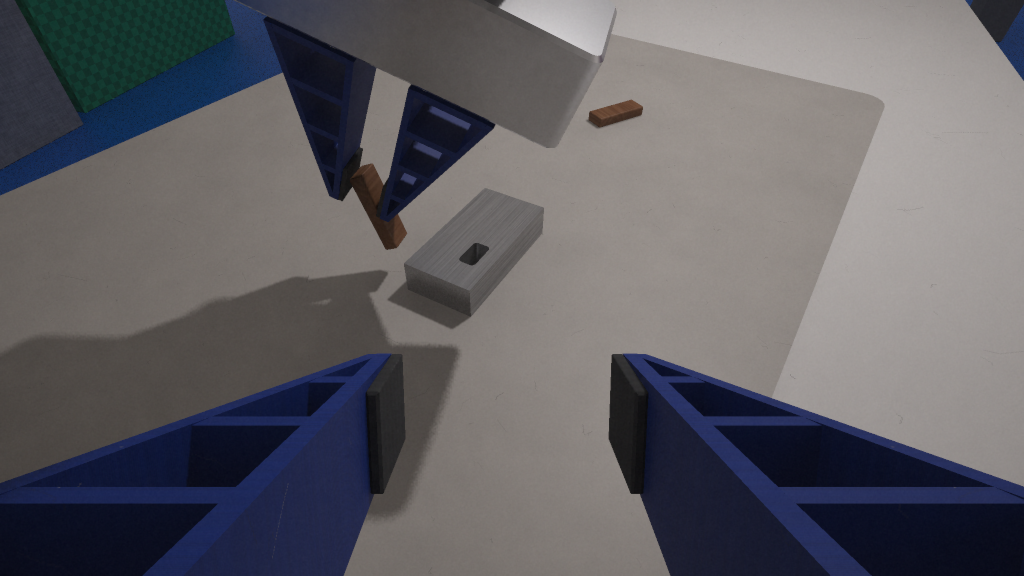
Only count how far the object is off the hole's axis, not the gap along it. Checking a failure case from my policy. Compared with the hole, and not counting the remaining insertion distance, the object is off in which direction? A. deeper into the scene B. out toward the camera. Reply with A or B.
A
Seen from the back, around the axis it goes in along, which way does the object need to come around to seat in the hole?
Clockwise
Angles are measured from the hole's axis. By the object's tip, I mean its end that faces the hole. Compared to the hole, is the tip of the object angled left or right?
Right.
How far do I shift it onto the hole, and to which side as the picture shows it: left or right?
38 mm to the right
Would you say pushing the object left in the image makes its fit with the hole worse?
Yes
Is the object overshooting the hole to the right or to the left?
left
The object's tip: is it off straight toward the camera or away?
Toward, by 13°.
